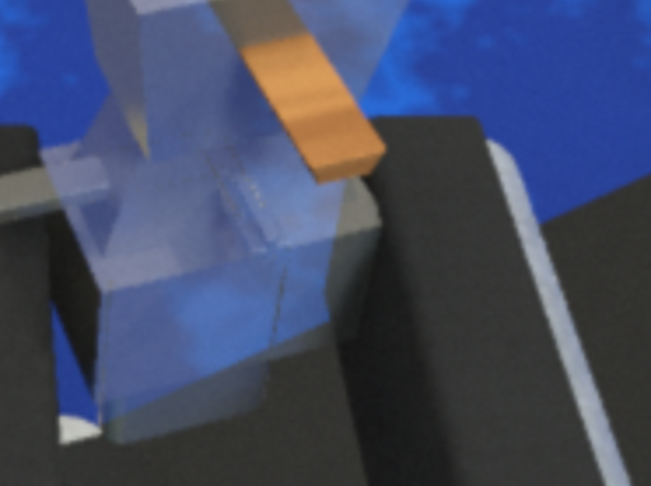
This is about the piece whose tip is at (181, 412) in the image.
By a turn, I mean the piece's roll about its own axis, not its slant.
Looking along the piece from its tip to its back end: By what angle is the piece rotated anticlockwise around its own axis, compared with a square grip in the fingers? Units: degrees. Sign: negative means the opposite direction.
-15
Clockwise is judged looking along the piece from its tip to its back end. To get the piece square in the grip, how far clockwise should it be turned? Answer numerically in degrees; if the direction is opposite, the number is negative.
-15
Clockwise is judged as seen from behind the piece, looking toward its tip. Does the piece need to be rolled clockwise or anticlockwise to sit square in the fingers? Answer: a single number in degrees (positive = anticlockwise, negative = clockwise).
-15
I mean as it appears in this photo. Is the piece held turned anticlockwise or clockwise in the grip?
anticlockwise
